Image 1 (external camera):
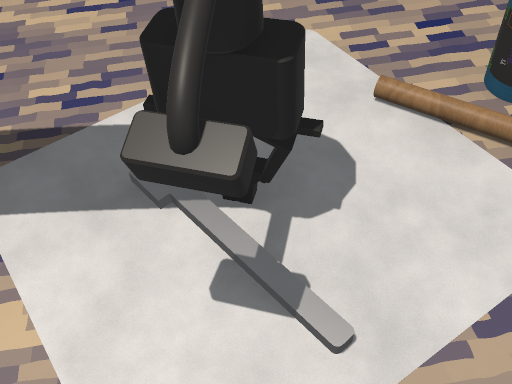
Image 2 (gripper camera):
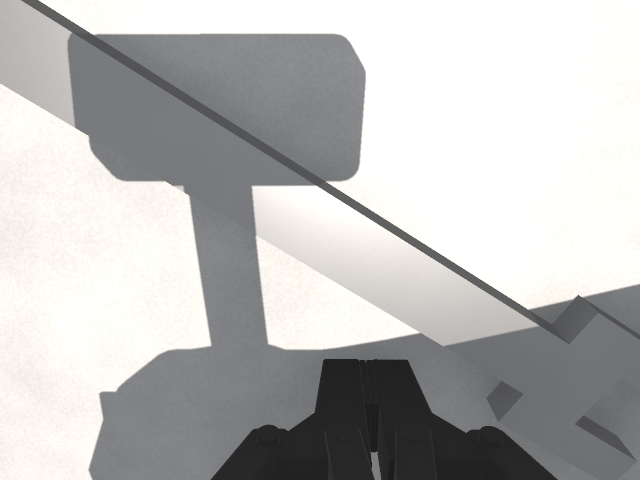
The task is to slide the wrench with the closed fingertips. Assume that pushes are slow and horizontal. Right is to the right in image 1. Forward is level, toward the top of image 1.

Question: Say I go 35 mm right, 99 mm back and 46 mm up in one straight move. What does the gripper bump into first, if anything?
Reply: Nothing
